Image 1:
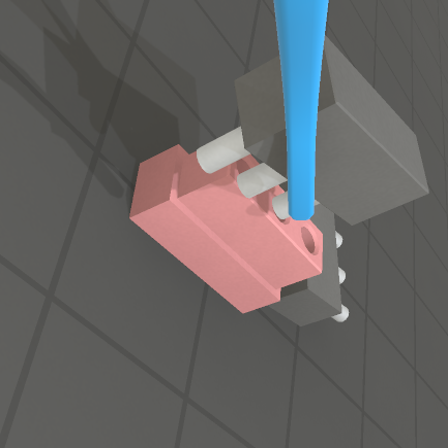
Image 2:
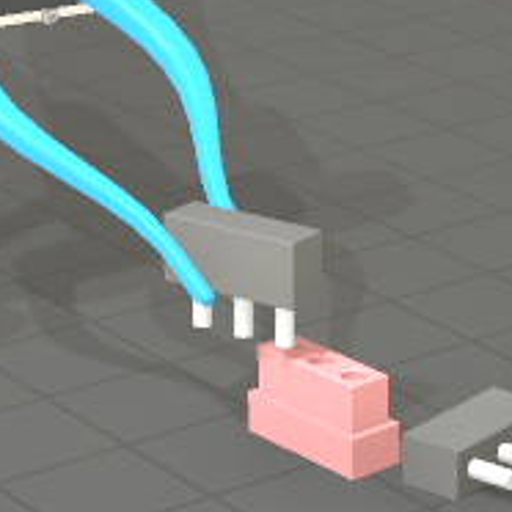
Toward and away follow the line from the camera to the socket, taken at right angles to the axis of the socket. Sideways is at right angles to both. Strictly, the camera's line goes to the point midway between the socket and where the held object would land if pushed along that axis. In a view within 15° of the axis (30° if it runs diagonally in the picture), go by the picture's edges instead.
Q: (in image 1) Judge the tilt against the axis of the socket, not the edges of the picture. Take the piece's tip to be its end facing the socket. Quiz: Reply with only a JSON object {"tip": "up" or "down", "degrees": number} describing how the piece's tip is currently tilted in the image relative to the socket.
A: {"tip": "down", "degrees": 2}

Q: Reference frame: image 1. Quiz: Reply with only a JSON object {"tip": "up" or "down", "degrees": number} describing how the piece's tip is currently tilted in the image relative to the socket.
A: {"tip": "down", "degrees": 2}

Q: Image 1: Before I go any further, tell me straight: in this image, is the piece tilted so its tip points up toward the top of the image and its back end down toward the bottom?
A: No

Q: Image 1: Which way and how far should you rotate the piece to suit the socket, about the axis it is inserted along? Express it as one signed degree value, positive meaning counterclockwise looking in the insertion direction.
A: -17°

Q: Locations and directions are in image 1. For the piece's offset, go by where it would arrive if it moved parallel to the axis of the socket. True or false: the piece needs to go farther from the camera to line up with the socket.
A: True

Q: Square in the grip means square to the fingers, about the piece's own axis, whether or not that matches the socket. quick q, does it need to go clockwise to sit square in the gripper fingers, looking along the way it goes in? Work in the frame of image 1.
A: yes

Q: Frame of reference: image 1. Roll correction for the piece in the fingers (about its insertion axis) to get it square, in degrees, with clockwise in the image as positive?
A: 17°

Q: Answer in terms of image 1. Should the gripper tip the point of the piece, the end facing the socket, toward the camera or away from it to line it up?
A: Away from it

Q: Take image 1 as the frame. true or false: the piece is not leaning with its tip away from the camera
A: true

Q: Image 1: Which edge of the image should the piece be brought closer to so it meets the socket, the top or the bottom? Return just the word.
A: bottom
